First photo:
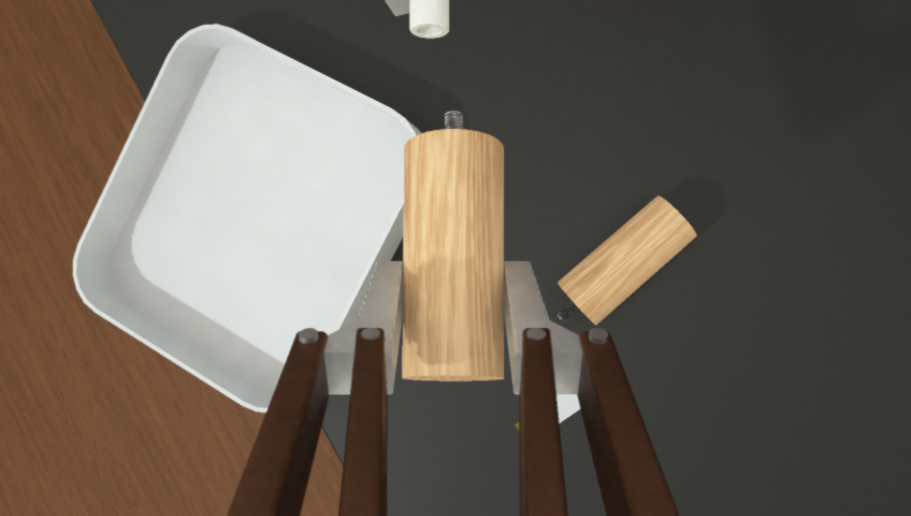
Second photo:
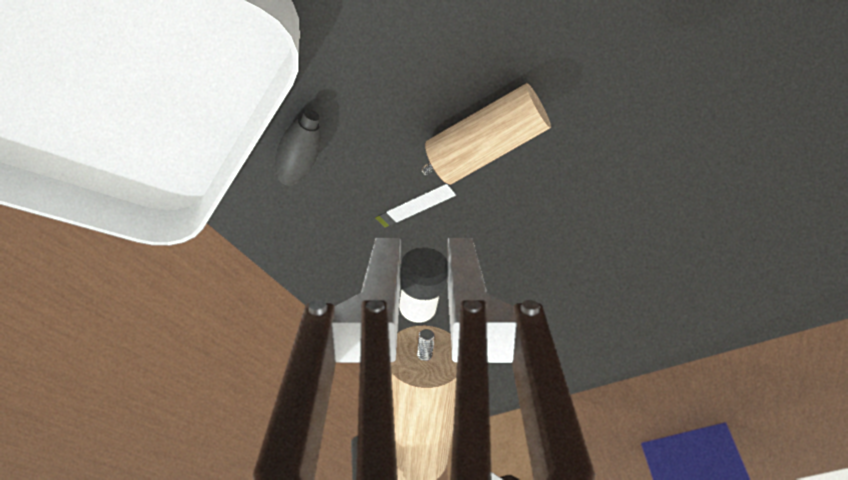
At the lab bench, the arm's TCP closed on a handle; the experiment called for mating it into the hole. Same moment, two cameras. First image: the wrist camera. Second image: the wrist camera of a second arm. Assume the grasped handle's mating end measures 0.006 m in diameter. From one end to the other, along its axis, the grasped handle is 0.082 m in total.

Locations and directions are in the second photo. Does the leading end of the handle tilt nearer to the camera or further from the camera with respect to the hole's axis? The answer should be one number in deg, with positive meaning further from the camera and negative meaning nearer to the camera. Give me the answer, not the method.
9
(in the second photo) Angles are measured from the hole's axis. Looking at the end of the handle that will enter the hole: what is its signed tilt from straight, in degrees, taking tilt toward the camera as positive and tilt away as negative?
-9°
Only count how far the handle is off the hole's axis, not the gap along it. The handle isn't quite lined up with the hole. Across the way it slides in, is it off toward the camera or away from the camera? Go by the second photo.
away
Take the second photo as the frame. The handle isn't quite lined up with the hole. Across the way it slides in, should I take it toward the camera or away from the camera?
toward
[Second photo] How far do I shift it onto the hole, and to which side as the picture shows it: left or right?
5.2 mm to the left
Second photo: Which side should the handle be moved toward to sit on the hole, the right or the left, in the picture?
left
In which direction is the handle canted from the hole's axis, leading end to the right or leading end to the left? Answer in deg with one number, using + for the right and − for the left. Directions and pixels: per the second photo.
-5
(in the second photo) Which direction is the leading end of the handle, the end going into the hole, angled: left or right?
left
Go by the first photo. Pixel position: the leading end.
[454, 114]
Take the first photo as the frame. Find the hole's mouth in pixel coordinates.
[429, 31]
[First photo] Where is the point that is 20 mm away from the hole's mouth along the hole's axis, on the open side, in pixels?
[429, 94]
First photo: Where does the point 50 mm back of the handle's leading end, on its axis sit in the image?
[453, 268]
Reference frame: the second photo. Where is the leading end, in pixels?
[426, 334]
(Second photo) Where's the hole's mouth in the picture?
[417, 307]
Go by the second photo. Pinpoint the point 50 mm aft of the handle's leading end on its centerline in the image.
[419, 413]
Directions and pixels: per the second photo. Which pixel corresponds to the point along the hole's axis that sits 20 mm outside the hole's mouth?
[411, 338]
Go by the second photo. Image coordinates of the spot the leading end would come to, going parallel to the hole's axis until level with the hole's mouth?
[435, 294]
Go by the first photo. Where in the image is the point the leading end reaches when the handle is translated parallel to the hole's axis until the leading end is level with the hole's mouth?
[454, 35]
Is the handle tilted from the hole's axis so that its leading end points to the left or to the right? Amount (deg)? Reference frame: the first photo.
0 degrees
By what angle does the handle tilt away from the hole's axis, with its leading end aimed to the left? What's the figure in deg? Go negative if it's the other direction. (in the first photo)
0
